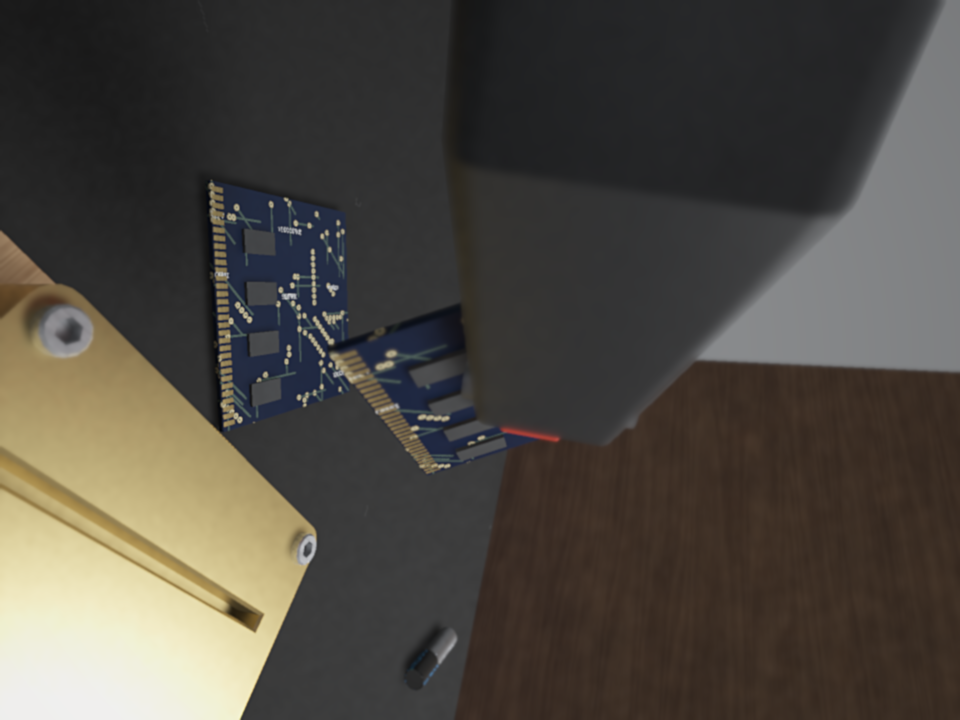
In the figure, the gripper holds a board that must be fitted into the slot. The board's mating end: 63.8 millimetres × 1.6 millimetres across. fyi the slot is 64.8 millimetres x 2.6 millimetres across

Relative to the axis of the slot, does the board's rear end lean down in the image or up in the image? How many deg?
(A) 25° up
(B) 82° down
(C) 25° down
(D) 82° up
A
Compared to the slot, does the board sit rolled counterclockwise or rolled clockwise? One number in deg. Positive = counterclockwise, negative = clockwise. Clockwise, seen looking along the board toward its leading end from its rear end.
+13
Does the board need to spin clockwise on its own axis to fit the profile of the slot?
yes
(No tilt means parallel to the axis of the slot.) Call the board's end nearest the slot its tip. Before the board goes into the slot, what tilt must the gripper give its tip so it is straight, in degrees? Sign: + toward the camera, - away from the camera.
-12°
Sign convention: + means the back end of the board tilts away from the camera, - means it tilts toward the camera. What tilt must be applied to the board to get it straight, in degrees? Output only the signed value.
-12
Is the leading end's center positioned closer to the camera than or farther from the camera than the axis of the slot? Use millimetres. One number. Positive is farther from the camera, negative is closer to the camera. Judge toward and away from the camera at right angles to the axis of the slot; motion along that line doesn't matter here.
+27.9
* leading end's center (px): [388, 426]
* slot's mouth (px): [155, 560]
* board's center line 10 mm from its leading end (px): [434, 411]
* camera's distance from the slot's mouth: 10.5 cm
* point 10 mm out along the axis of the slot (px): [205, 571]
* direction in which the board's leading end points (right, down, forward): [-0.95, 0.31, 0.00]
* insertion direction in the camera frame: [-0.95, -0.05, 0.32]
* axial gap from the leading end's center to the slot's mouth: 21.4 mm
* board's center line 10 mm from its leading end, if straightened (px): [433, 431]
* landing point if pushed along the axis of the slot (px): [300, 417]
